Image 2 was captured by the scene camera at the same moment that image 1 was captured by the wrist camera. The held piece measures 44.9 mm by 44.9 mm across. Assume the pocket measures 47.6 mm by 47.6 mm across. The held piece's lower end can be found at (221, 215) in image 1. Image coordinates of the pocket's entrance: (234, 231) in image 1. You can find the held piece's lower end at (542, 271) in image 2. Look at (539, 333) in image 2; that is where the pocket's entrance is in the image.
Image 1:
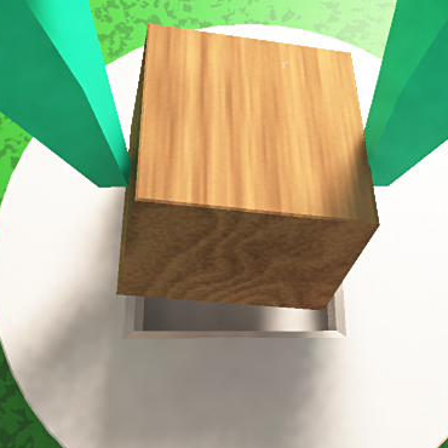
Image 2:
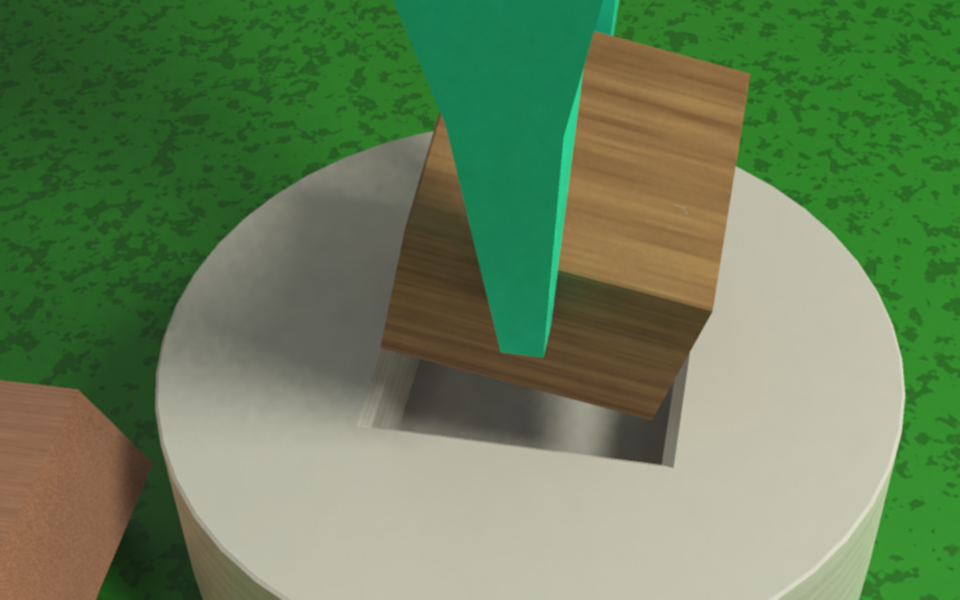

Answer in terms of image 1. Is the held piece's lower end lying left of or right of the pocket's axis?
left
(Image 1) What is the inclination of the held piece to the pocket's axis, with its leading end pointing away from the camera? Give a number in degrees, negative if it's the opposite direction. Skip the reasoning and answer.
-13
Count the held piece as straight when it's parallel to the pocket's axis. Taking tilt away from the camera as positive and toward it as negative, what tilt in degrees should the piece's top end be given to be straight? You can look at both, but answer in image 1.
-13°
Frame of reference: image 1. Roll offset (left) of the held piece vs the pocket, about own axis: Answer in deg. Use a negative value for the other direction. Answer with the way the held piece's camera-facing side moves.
0
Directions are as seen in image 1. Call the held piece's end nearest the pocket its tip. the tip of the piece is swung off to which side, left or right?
left
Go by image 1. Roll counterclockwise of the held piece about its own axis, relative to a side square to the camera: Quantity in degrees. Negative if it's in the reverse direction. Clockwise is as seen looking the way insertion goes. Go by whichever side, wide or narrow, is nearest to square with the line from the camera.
17
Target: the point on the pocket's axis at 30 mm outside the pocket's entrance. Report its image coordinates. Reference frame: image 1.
(233, 184)
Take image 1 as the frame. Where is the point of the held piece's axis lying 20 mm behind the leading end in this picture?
(239, 163)
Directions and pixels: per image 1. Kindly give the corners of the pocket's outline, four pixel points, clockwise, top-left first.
(143, 144), (326, 143), (337, 329), (132, 329)
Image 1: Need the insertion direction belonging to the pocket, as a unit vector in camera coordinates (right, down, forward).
[0.01, 0.44, 0.90]
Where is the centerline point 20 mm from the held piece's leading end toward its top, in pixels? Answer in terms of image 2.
(566, 204)
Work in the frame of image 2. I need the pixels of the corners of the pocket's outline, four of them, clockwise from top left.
(434, 227), (692, 256), (662, 456), (371, 418)
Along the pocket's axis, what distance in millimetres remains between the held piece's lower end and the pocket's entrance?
11.8 mm
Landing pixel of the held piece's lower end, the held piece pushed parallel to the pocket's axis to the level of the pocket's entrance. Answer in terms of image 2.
(542, 321)
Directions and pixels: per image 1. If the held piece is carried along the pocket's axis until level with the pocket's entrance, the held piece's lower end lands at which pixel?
(222, 231)
